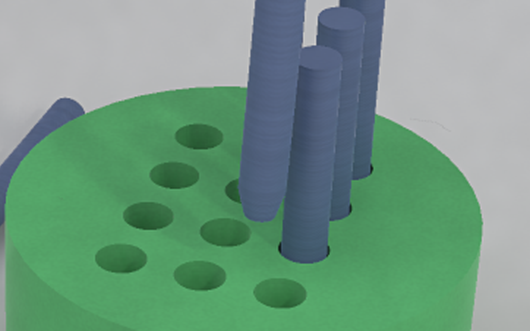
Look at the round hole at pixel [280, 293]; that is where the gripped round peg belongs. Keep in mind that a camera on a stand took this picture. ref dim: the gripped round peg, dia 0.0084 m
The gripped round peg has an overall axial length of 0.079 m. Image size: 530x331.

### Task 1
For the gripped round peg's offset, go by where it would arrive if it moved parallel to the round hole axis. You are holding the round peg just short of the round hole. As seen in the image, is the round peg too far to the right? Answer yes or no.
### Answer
No
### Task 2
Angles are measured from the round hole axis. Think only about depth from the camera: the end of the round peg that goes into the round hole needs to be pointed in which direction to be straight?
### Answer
Away from the camera
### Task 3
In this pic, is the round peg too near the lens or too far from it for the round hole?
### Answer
Too far
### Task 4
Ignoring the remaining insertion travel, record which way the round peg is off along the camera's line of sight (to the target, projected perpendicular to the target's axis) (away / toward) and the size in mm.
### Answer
Away, 3 mm
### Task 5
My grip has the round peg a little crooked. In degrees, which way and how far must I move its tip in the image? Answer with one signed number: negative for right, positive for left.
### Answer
-2°
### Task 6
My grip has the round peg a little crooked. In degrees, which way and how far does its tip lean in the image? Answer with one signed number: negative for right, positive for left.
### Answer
2°
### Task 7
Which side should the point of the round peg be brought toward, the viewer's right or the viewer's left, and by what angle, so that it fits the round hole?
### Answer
The viewer's right, 2°
